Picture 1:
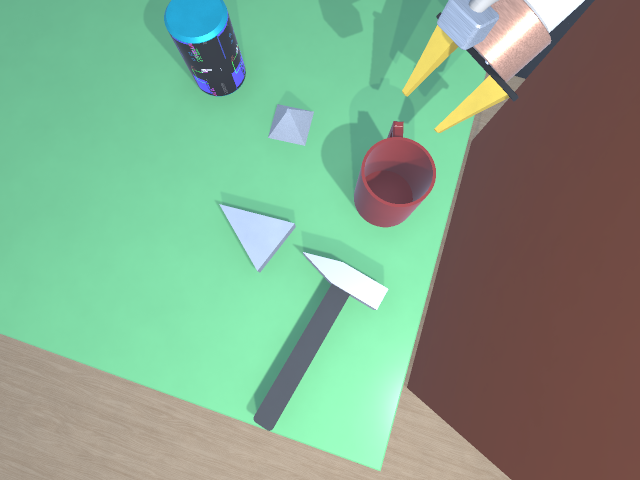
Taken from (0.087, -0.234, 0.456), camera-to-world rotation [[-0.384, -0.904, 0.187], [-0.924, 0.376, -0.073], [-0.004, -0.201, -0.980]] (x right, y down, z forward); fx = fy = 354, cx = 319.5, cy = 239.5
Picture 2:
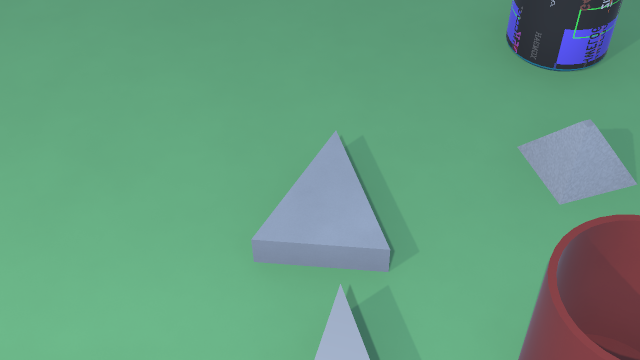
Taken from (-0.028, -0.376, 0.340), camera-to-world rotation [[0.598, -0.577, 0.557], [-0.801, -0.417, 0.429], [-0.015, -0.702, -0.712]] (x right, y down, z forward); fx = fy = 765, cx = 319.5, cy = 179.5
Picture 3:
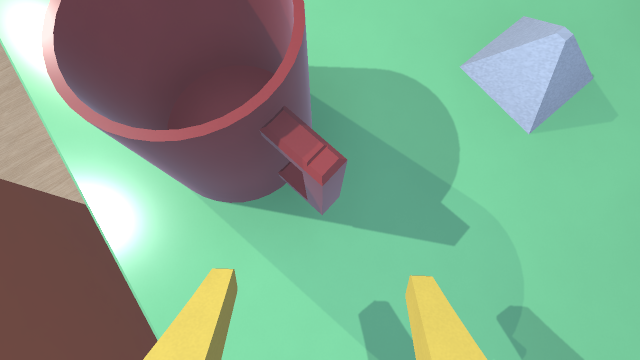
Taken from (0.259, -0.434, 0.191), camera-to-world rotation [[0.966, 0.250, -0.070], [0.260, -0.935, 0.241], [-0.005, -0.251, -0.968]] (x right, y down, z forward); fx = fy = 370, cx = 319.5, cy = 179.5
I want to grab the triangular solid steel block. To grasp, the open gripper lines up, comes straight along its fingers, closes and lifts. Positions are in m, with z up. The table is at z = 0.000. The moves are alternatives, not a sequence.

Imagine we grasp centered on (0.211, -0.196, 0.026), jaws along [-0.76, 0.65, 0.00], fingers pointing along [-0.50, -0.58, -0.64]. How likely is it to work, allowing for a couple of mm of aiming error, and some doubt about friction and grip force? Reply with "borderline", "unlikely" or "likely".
unlikely

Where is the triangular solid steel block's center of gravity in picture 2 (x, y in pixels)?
(326, 214)

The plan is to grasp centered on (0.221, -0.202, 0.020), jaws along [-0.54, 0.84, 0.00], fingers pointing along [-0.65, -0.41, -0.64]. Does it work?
No.
